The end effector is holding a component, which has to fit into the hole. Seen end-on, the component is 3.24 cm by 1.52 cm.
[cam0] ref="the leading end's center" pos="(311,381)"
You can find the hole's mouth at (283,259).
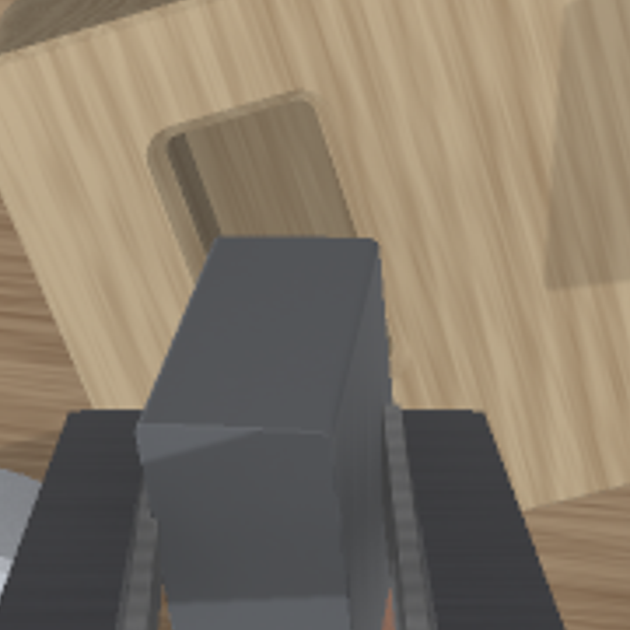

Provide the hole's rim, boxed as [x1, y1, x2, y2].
[160, 103, 398, 403]
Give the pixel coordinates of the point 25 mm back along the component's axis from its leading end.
(257,577)
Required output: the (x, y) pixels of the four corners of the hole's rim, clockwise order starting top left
(160,147), (311,103), (398,365), (258,403)
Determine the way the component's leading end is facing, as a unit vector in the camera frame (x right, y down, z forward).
[0.19, -0.47, 0.86]
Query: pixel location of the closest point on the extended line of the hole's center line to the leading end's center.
(284,397)
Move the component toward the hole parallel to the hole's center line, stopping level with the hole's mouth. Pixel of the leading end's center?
(306,245)
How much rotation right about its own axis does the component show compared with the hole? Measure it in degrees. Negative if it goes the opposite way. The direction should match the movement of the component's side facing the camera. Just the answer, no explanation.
+12
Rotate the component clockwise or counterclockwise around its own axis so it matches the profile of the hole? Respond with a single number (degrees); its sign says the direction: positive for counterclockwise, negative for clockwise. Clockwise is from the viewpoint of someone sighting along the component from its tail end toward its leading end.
+12
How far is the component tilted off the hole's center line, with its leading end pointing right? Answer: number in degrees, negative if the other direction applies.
+11
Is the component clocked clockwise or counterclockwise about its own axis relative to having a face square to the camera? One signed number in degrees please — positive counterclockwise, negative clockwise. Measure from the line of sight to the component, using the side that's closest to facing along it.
+18
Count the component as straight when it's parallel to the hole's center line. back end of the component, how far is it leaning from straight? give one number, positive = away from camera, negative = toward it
+5°
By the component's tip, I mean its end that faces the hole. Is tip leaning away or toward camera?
toward
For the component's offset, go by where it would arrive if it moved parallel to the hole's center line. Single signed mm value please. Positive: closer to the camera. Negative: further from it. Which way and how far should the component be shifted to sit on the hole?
-2
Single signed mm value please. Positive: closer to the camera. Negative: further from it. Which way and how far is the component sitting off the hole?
2
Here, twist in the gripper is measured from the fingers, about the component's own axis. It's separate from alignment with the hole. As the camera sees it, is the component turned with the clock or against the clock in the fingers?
against
